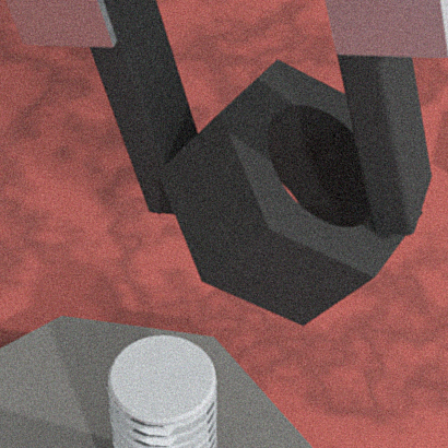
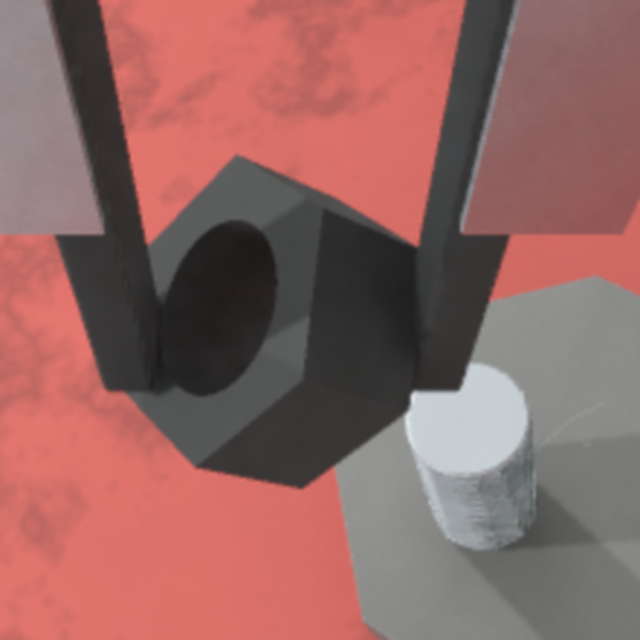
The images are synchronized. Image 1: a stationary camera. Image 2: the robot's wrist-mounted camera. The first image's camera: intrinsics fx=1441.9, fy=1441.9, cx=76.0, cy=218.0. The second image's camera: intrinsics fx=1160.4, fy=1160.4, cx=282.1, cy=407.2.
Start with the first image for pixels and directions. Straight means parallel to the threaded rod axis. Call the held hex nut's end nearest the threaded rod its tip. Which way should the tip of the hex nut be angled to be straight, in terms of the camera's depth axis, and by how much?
Toward the camera, 8°
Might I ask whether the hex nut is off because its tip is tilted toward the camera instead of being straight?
No
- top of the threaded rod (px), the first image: (161, 376)
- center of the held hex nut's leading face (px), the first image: (256, 219)
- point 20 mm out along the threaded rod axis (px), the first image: (158, 318)
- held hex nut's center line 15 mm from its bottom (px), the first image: (306, 179)
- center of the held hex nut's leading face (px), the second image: (321, 341)
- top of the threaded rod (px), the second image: (467, 417)
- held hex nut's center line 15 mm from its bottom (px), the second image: (245, 317)
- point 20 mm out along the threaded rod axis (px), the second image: (458, 373)
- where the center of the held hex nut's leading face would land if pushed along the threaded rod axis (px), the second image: (371, 456)
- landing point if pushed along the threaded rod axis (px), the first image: (252, 376)
